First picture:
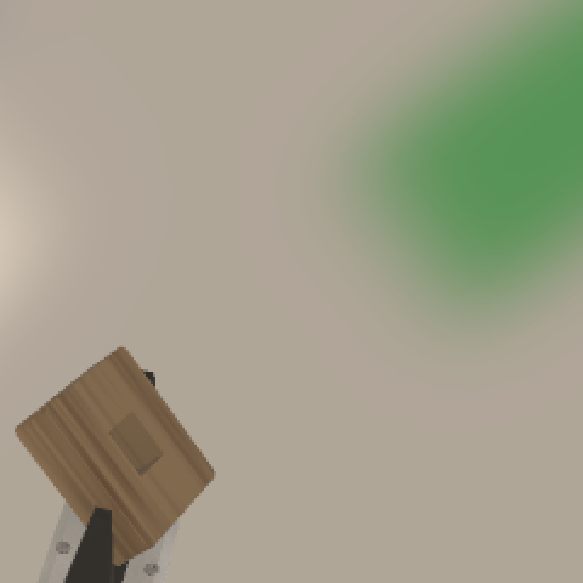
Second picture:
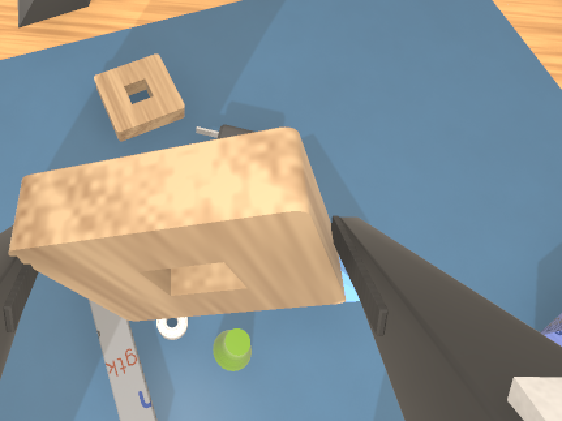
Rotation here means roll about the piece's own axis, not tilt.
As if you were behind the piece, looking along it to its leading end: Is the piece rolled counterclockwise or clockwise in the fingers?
Counterclockwise
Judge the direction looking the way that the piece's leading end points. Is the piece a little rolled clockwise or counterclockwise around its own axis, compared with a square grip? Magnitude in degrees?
20 degrees counterclockwise
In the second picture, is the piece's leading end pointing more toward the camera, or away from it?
Away
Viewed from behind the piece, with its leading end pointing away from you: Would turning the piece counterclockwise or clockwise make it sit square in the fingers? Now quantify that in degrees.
20 degrees clockwise
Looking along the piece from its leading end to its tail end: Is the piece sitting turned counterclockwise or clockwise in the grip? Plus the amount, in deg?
20 degrees clockwise
